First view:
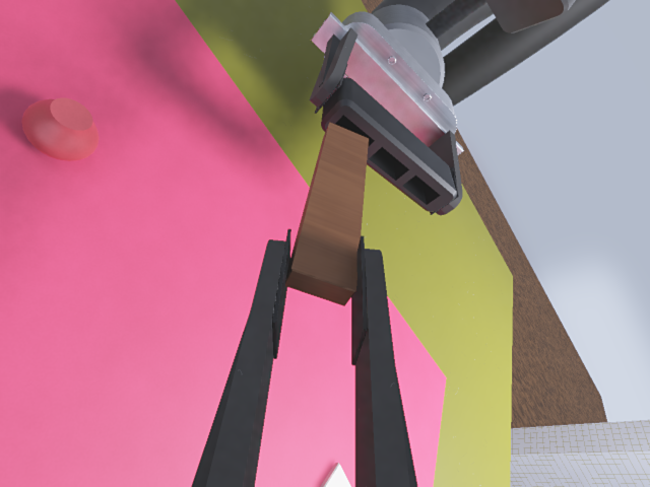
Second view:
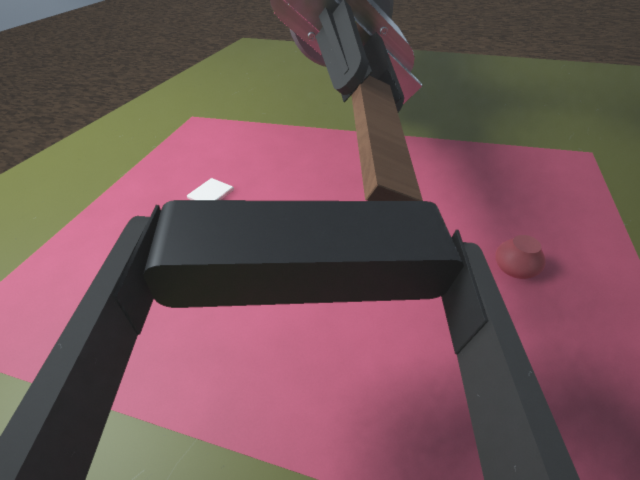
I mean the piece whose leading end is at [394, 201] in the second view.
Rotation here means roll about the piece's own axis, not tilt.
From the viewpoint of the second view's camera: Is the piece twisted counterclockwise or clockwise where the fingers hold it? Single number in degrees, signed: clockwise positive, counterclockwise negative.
-16
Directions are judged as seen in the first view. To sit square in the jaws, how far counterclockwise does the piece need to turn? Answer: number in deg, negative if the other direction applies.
16
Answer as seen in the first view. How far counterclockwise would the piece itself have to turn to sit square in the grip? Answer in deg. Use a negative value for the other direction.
16
